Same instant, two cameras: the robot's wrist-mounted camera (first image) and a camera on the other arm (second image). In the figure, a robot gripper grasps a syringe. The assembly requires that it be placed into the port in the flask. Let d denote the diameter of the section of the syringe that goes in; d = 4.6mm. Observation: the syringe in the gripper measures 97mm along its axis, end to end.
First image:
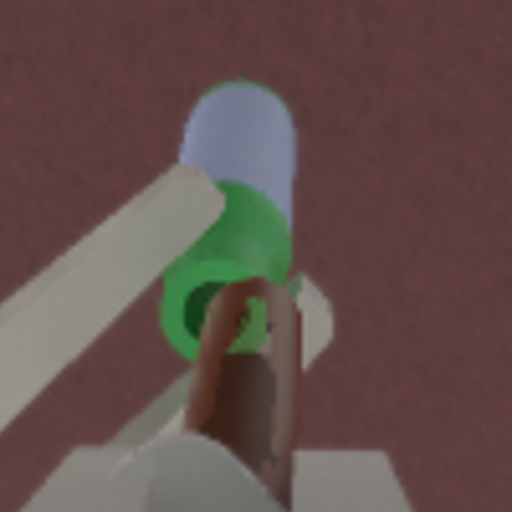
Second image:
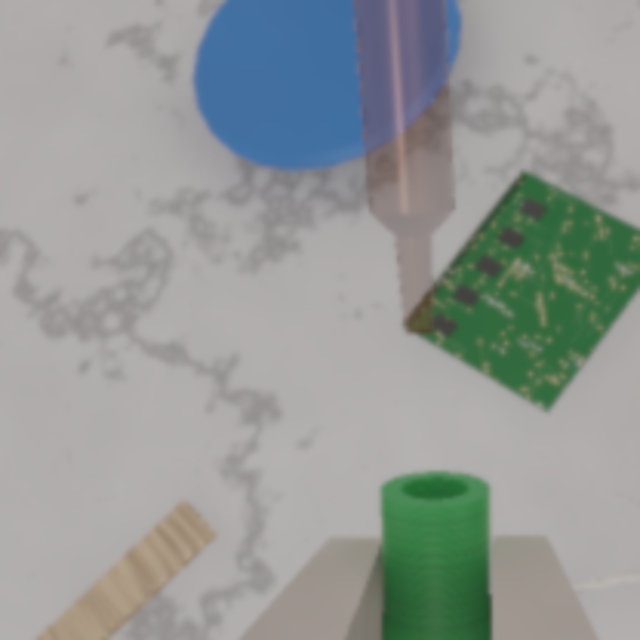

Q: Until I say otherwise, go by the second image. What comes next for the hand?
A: Shift the syringe 1.5 mm right and 9.6 mm toward the camera. Then guide it straight in.
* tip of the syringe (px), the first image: (257, 291)
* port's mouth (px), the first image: (216, 314)
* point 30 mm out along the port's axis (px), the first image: (205, 394)
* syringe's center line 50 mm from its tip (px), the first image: (240, 428)
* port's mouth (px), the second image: (435, 488)
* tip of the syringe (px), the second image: (419, 331)
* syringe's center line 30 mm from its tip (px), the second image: (404, 76)
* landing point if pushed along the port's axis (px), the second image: (422, 464)
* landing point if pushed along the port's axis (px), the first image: (260, 250)
